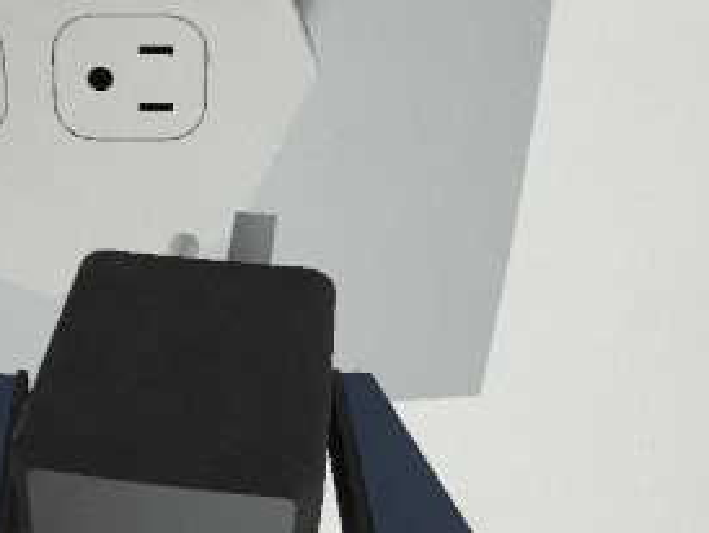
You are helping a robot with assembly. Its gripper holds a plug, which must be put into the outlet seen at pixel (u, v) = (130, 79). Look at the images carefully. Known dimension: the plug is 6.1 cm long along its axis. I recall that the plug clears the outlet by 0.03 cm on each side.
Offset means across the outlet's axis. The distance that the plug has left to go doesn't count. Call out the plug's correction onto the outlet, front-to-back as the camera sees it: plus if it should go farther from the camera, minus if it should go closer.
-2.7 mm

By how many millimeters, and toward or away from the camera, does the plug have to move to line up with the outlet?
2.7 mm toward the camera.

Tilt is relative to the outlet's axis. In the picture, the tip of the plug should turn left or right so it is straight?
left

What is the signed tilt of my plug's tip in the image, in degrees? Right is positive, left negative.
10°

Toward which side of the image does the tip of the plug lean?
Right

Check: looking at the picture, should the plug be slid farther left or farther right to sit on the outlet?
Farther left
